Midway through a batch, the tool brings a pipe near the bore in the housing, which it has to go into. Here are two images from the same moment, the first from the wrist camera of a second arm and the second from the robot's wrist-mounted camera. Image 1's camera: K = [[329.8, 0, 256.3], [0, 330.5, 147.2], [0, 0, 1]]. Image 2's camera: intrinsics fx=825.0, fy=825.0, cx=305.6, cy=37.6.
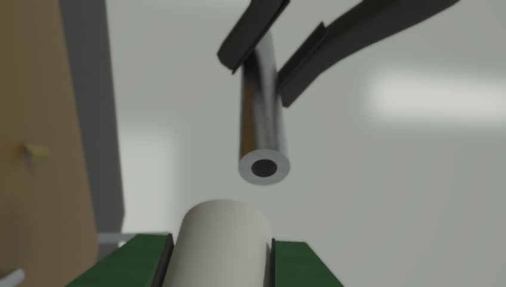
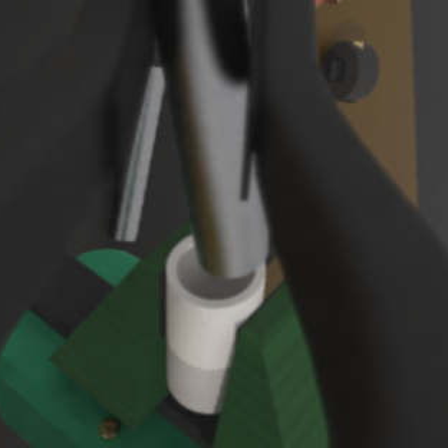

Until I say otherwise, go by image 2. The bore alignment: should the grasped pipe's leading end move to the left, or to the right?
Left

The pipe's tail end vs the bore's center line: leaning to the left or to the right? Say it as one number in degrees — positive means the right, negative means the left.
-7

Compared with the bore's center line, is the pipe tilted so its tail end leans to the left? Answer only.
Yes
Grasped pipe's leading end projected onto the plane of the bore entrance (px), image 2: (229, 305)
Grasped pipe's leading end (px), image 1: (264, 168)
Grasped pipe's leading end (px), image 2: (232, 247)
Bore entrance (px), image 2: (216, 267)
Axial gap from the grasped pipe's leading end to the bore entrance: 16 mm
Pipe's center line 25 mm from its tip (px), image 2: (217, 145)

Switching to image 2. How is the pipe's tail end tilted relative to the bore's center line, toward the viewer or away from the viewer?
Toward

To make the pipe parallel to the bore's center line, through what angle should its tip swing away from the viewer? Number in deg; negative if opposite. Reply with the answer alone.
-3

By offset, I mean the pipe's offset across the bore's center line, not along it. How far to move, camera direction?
9 mm away from the camera.
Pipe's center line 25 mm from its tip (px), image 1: (260, 108)
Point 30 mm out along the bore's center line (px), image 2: (221, 151)
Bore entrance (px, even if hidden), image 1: (226, 231)
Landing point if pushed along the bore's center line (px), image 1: (262, 216)
